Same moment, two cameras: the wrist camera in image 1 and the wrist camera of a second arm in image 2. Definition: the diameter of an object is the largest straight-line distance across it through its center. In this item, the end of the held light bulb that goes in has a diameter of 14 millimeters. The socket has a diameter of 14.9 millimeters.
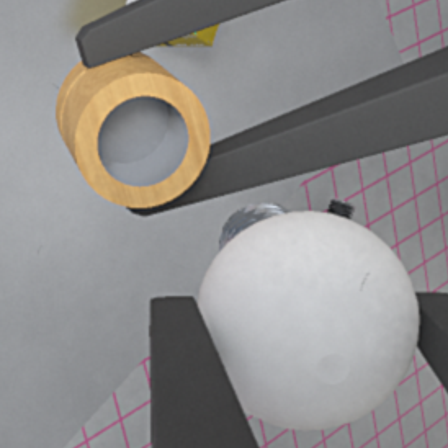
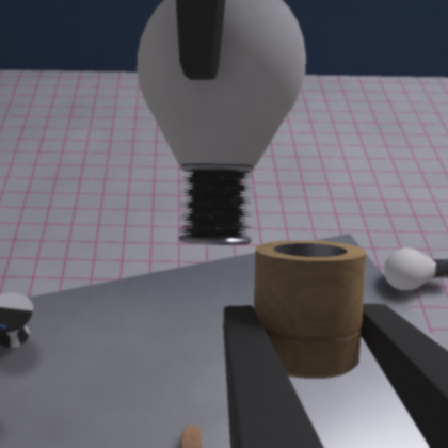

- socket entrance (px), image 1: (143,141)
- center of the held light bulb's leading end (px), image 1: (259,241)
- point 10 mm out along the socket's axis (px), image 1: (156,158)
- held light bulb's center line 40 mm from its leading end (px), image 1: (320,347)
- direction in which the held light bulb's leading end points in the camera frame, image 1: [-0.04, -0.36, 0.93]
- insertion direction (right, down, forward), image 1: [-0.15, -0.35, 0.92]
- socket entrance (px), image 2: (309,249)
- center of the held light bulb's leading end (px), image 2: (214,242)
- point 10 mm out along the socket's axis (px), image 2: (312,200)
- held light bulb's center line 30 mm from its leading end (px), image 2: (220,73)
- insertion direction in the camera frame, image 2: [0.01, 0.97, 0.23]
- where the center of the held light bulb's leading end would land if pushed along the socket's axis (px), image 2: (214,264)
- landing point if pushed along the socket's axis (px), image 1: (251,232)

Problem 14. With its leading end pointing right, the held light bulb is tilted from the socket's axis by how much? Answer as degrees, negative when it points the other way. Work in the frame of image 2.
-1

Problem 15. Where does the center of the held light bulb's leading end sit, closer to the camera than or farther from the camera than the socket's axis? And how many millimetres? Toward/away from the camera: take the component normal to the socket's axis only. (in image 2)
closer, 17.0 mm

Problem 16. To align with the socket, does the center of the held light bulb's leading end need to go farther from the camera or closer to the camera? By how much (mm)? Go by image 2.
farther, 17.0 mm

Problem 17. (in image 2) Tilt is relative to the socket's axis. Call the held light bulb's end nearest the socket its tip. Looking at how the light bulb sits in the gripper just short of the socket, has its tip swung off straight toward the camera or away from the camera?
Its tip has swung 6° toward the camera.

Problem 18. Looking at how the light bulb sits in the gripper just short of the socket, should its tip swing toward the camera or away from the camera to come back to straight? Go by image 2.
Its tip should swing 6° away from the camera.
